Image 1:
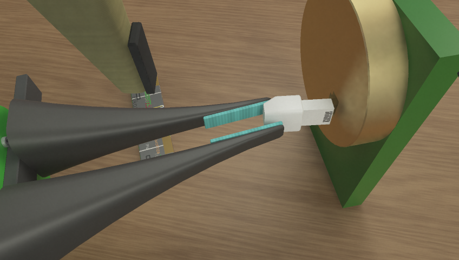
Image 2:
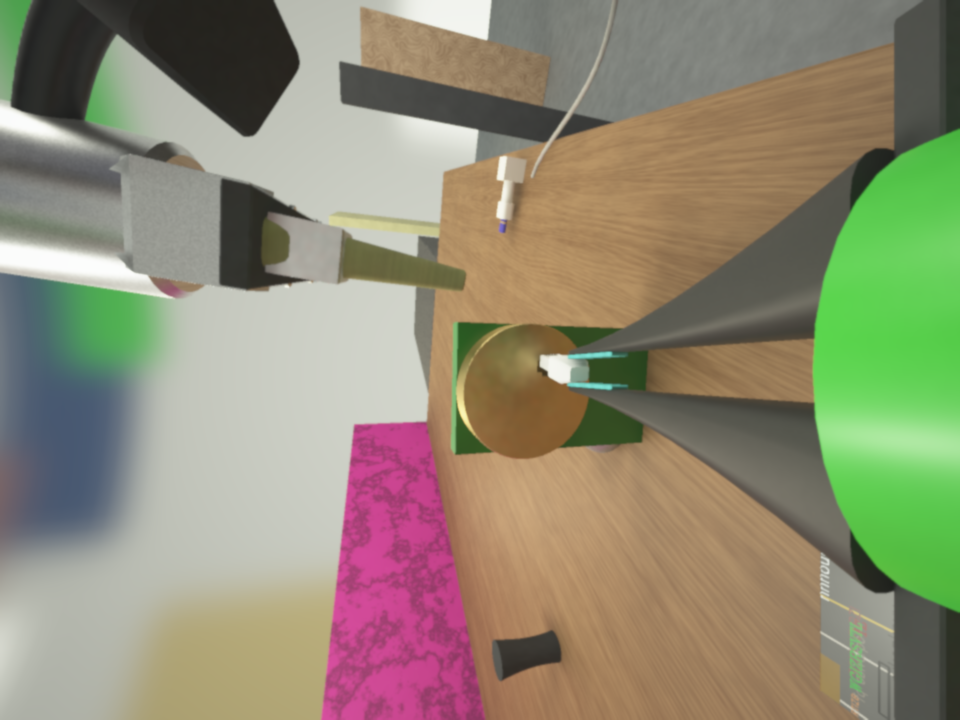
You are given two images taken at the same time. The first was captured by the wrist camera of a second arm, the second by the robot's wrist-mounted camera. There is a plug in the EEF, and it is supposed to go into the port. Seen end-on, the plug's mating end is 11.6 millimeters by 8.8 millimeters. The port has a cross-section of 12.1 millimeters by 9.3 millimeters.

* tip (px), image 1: (330, 111)
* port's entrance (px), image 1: (333, 104)
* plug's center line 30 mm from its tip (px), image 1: (269, 114)
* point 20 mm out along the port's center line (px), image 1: (294, 111)
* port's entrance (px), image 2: (546, 366)
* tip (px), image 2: (549, 360)
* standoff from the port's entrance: 2.9 mm
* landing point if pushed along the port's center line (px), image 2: (547, 359)
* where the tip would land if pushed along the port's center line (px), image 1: (336, 110)
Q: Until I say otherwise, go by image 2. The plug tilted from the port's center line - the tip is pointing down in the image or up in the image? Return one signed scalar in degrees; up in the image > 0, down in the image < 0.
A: 8
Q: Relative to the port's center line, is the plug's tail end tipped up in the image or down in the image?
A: down
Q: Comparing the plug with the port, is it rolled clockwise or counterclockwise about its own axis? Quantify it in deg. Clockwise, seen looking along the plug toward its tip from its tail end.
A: counterclockwise, 4 deg
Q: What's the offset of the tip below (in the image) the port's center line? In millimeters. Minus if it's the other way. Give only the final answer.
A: -3.9
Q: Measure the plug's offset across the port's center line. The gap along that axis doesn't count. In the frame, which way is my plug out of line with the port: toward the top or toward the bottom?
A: top
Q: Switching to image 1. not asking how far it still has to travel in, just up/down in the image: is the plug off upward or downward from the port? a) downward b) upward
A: a
